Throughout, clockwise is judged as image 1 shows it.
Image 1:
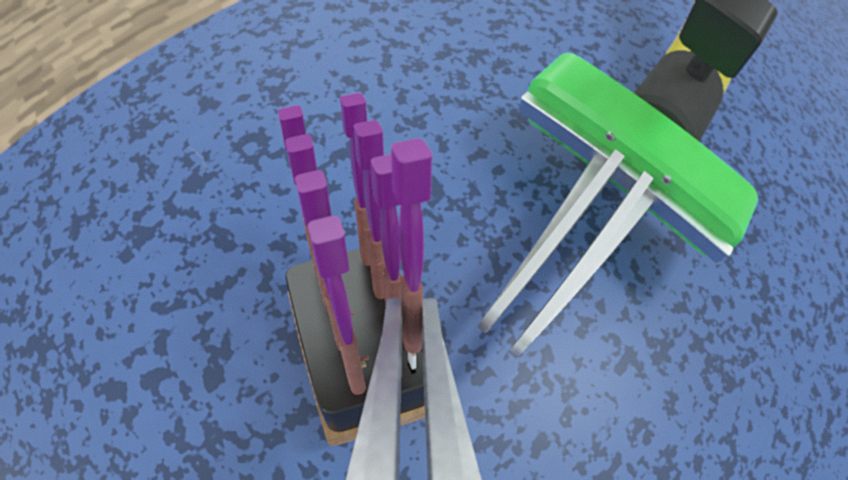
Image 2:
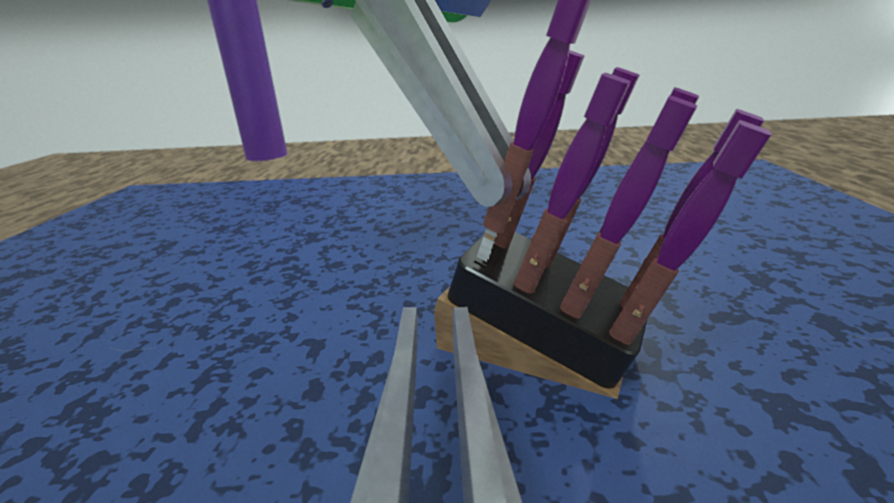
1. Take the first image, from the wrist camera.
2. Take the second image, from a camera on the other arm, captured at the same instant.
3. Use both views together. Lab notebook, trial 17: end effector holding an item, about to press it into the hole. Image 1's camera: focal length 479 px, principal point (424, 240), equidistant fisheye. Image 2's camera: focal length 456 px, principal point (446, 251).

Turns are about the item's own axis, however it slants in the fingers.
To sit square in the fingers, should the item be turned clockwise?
yes

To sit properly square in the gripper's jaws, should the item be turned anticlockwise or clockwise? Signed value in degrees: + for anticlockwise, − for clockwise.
-20

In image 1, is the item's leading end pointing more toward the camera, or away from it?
away
